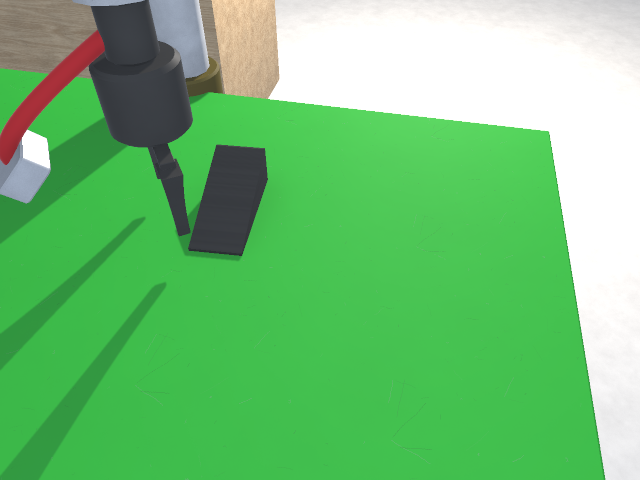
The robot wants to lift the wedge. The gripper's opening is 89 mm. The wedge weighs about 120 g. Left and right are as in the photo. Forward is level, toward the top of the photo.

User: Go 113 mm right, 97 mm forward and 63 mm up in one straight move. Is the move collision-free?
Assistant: Yes
